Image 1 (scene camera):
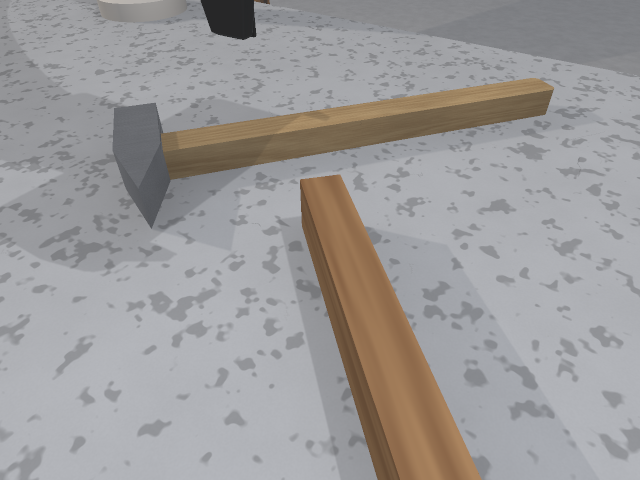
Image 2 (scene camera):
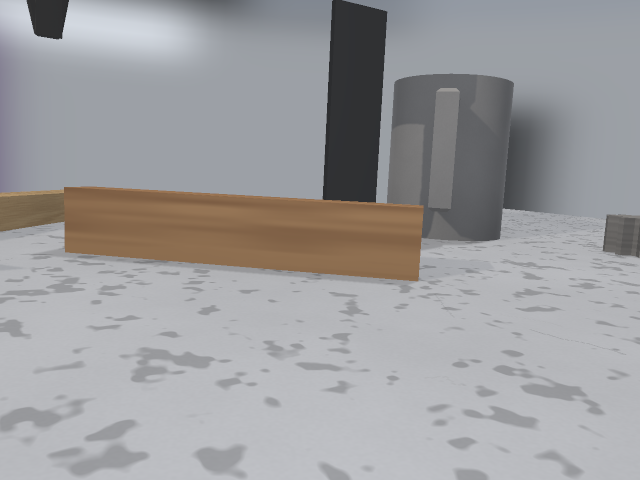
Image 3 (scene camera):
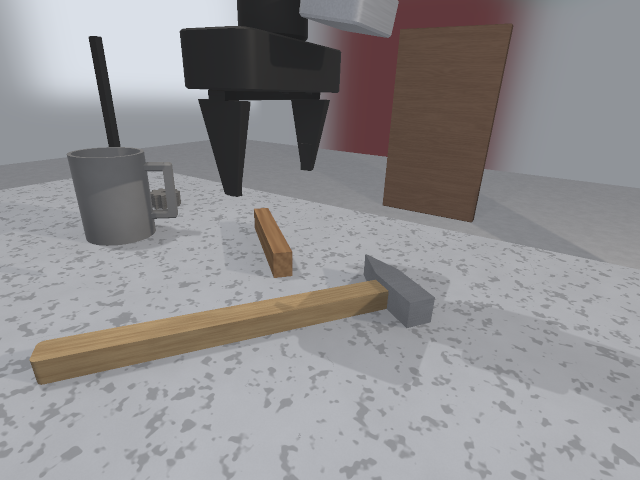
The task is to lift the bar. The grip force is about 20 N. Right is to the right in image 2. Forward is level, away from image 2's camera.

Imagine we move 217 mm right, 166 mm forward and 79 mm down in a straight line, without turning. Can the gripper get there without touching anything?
No
